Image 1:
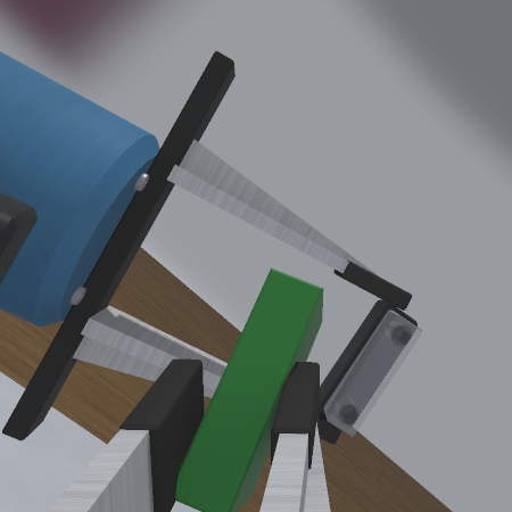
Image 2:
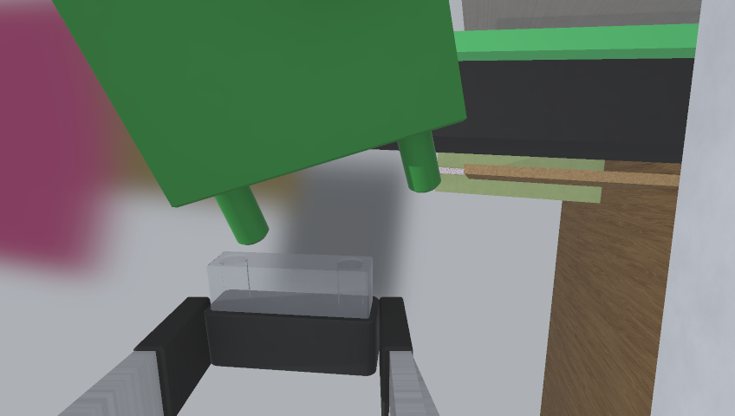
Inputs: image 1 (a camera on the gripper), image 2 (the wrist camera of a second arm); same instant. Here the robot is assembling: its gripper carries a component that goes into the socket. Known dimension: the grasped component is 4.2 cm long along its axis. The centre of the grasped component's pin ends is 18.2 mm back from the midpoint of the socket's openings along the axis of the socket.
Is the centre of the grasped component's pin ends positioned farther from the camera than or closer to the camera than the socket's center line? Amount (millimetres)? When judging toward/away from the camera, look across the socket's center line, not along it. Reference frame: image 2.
Closer, 26.7 mm
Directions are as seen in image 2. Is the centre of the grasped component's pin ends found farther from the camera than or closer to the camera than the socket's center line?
Closer
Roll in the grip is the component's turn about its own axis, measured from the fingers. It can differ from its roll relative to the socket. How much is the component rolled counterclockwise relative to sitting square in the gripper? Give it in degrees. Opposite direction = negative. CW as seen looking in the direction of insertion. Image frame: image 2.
-19.7
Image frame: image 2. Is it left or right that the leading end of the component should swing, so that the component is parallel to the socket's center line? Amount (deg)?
Left, 16.6°
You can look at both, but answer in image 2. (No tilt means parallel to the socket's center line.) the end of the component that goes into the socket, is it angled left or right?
right
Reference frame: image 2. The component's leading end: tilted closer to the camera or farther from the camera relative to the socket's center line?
Farther
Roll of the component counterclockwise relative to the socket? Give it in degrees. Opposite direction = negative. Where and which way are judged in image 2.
11.7
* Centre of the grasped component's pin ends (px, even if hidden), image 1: (272, 397)
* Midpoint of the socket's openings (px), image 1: (375, 375)
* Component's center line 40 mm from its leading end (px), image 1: (251, 386)
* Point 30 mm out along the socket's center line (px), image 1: (401, 410)
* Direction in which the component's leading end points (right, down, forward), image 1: [-0.05, 0.32, 0.95]
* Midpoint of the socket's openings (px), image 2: (291, 260)
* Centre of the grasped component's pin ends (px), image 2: (339, 212)
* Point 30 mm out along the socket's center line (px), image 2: (281, 120)
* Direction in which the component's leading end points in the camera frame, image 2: [0.26, 0.84, 0.47]
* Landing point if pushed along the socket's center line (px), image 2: (342, 322)
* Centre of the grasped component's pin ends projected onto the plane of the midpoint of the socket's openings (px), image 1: (272, 377)
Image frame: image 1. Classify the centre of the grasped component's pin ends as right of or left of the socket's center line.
Left
